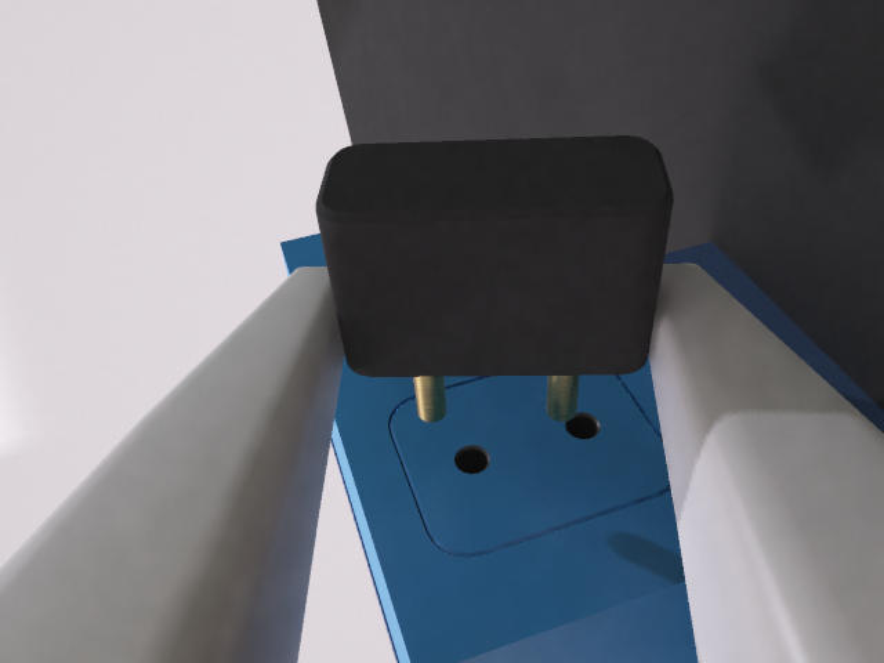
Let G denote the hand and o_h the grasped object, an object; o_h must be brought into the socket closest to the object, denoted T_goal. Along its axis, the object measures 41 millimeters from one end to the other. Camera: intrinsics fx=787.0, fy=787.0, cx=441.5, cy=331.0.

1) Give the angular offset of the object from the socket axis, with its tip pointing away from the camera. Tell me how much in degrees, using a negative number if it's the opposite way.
0
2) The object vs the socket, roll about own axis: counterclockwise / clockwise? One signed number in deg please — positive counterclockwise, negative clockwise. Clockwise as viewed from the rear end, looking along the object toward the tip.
-21
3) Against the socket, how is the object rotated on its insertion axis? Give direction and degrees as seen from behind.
Clockwise 21°
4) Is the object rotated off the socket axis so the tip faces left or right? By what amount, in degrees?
Right, 1 degree
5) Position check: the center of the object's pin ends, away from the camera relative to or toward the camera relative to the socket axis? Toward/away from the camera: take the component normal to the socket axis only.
Toward
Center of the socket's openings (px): [528, 442]
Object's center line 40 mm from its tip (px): [491, 179]
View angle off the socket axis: 39 degrees
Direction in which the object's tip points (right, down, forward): [0.06, 0.73, 0.68]
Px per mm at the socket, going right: 6.3
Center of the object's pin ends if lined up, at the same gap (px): [529, 398]
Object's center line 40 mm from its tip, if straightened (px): [494, 180]
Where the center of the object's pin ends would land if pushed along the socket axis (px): [496, 456]
